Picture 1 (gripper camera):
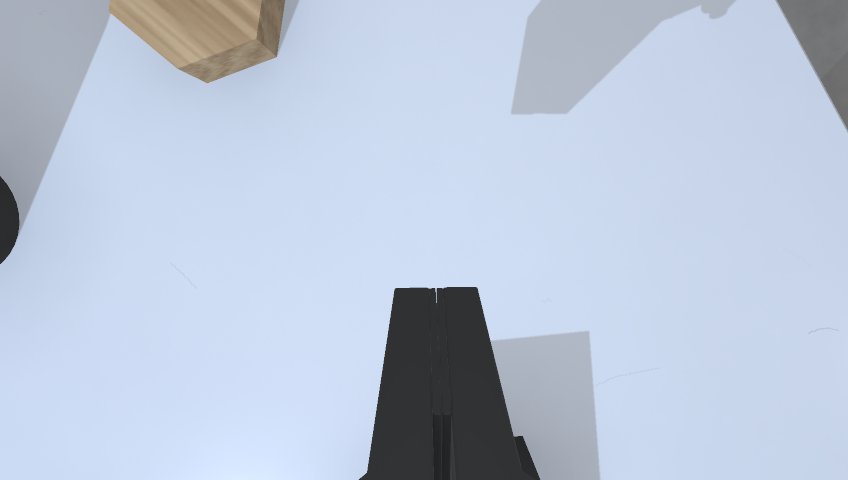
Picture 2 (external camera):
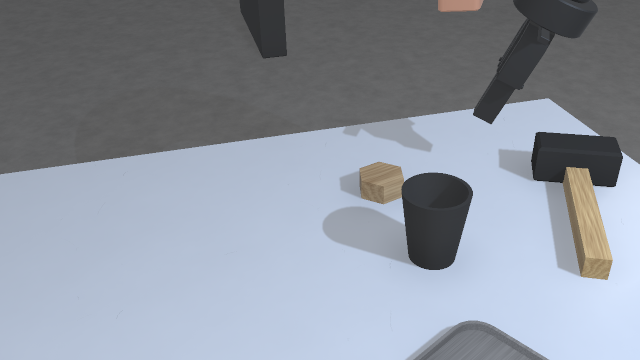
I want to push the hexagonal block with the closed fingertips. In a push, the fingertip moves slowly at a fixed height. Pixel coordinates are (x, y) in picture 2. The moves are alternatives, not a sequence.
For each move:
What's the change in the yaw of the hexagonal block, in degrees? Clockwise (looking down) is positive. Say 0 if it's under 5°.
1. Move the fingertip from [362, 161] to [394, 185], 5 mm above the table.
54
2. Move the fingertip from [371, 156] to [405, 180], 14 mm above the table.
56
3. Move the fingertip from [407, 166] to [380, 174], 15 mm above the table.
-20
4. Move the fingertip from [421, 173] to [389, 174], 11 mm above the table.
-28
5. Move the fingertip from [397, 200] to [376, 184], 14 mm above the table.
35
